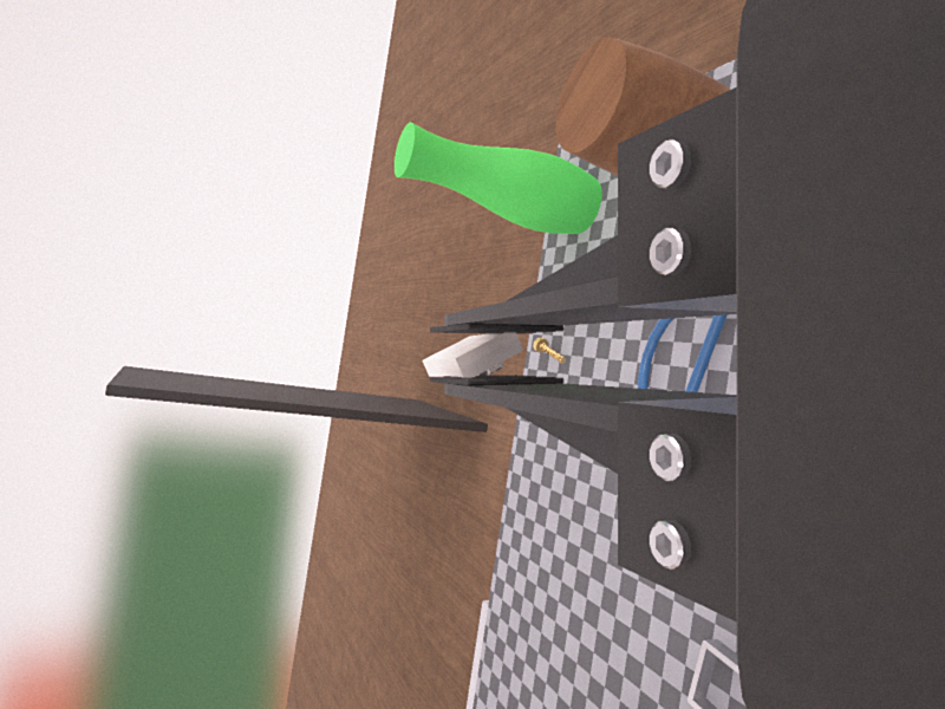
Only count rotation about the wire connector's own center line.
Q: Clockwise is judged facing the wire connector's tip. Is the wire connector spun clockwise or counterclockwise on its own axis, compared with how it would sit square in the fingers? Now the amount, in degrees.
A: clockwise, 25°

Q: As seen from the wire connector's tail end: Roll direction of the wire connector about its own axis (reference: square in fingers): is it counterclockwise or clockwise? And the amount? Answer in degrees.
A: counterclockwise, 25°

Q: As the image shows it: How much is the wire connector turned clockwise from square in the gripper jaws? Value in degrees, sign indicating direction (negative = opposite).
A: -25
